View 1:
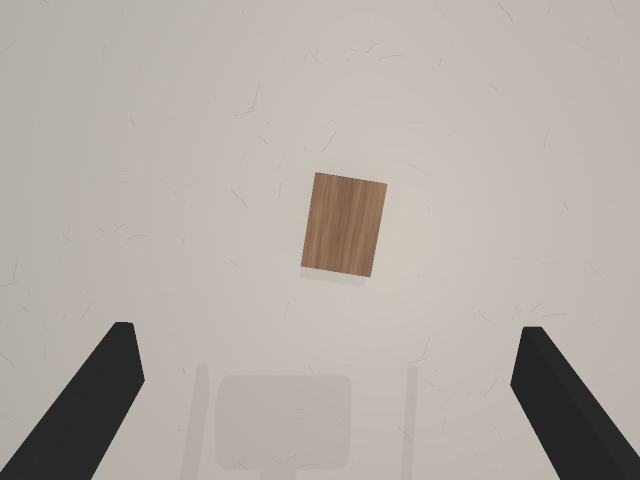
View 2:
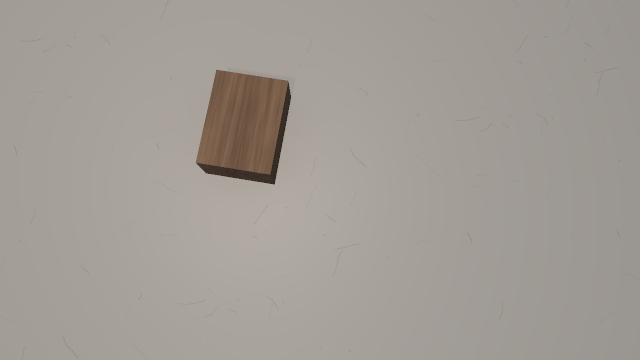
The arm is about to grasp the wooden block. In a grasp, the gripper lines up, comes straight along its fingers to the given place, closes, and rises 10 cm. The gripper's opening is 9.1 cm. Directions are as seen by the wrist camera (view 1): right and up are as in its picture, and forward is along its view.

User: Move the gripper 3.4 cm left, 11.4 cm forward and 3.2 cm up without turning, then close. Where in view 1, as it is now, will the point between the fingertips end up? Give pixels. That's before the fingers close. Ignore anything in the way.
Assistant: (255, 230)

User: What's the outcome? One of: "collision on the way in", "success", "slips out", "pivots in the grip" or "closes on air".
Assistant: collision on the way in

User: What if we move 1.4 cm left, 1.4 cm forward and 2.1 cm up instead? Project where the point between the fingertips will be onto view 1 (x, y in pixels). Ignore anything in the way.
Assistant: (275, 264)

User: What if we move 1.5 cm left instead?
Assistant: (265, 354)
